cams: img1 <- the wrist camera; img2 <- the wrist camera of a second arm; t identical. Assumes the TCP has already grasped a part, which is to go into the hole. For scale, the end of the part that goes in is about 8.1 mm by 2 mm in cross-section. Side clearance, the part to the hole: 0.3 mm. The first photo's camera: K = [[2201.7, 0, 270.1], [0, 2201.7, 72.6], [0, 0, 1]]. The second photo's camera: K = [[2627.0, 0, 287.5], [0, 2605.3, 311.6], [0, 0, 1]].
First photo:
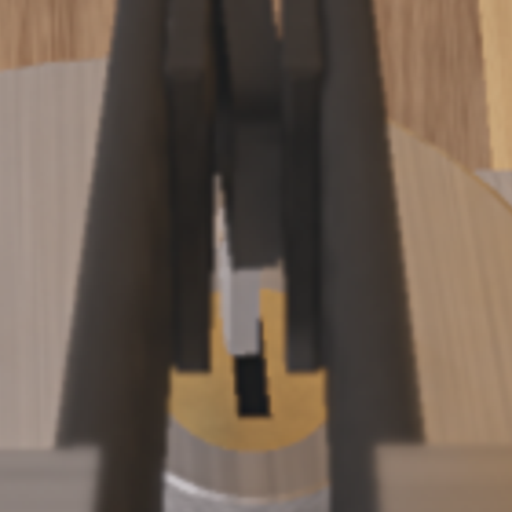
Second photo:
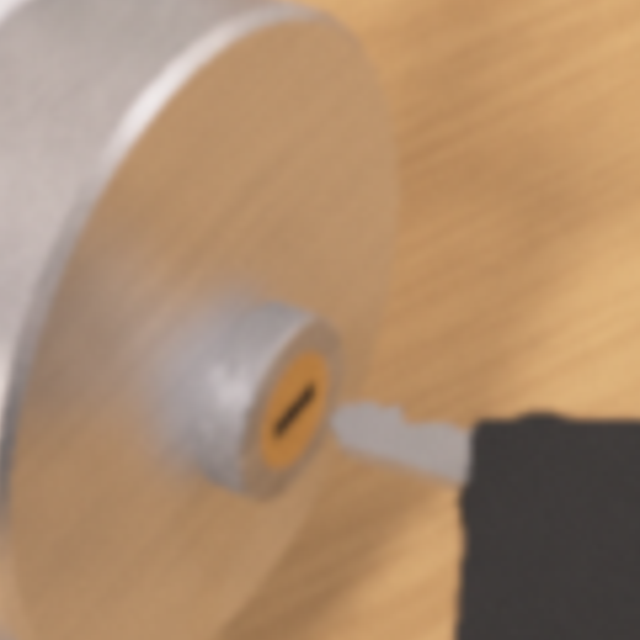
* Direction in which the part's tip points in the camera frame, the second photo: [-0.86, -0.26, 0.44]
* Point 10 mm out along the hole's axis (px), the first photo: (256, 295)
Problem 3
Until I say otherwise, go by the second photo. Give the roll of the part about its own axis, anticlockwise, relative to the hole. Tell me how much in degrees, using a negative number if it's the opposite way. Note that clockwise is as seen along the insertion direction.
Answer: 1
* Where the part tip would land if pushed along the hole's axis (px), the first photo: (233, 368)
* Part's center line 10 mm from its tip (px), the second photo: (416, 443)
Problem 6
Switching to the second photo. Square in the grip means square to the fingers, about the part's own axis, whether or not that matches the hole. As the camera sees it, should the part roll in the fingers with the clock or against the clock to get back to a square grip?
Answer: with the clock
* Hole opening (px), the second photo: (294, 410)
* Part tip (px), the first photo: (237, 328)
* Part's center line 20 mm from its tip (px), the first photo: (241, 161)
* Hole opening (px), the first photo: (249, 367)
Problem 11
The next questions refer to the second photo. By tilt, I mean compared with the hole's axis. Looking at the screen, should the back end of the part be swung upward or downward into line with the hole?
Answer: downward
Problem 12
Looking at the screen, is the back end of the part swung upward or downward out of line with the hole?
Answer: upward
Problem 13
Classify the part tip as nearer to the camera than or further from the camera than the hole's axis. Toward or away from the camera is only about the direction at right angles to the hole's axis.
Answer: Nearer
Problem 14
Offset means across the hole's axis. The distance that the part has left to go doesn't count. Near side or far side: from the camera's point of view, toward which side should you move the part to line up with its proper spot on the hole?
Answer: Far side
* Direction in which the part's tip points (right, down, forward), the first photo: [-0.03, 0.64, 0.77]
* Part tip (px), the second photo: (336, 418)
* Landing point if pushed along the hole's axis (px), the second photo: (293, 402)
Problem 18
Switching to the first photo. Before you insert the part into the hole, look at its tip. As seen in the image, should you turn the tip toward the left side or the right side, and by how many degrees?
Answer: The left side, 2 degrees
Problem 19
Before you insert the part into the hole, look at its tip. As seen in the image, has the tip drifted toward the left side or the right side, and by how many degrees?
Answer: The right side, 2 degrees
